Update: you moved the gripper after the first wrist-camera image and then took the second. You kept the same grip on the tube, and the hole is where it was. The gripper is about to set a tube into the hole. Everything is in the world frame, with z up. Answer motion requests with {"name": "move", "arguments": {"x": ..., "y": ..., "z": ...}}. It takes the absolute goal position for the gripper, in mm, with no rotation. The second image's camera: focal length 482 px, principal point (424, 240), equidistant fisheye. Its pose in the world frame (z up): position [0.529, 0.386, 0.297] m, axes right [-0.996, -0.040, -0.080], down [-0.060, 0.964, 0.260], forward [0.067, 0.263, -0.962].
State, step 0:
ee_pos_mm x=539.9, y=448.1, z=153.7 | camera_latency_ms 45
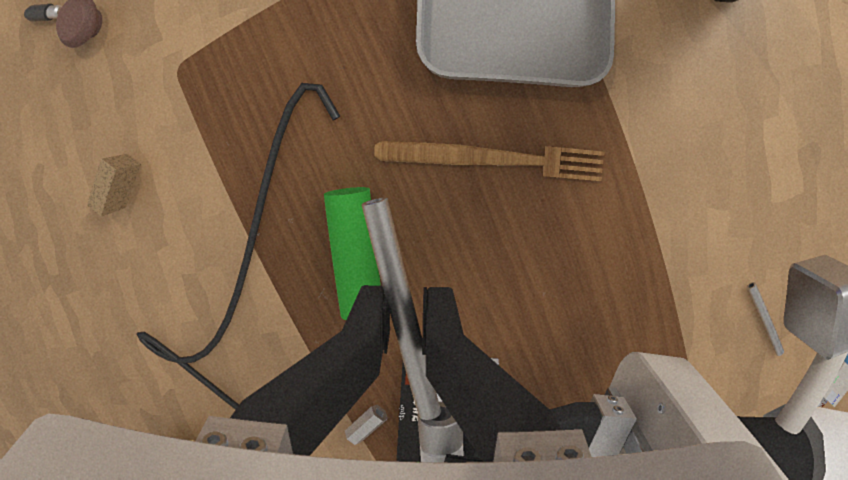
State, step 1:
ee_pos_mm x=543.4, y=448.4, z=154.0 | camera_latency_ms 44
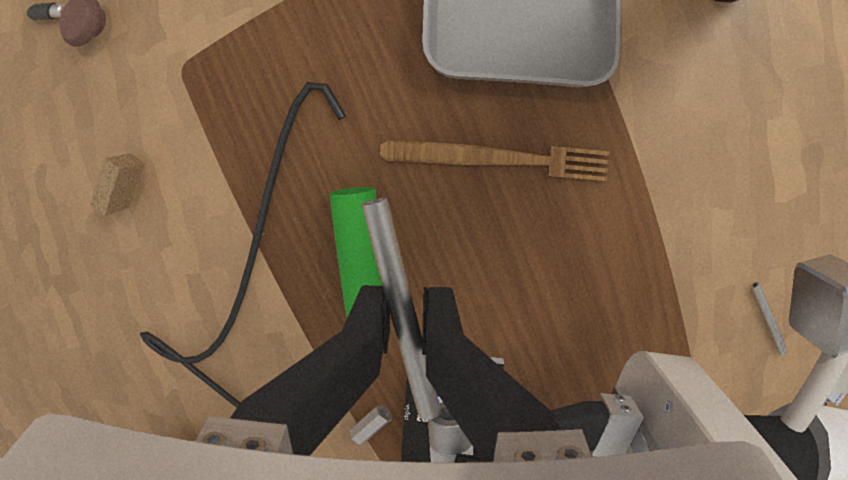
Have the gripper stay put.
{"name": "move", "arguments": {"x": 543.4, "y": 448.4, "z": 154.0}}
